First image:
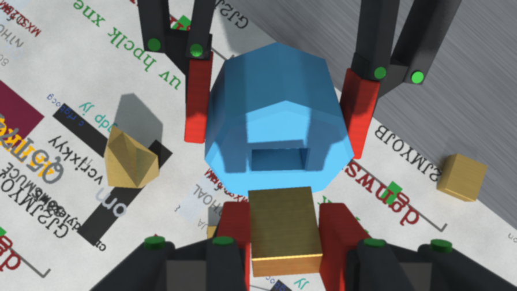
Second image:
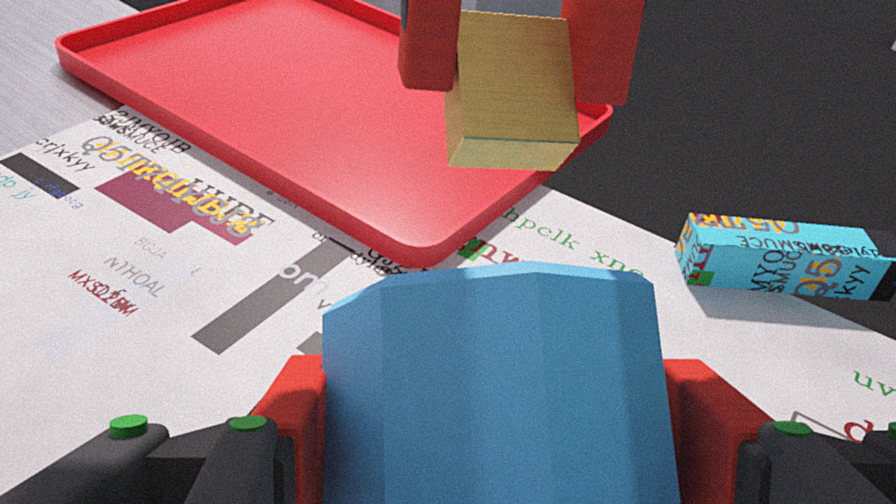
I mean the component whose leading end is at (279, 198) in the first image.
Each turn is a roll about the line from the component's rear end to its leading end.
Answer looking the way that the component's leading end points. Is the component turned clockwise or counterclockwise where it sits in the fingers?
counterclockwise
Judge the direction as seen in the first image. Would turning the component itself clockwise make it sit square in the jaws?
yes
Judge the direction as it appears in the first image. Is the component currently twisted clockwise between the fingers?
no
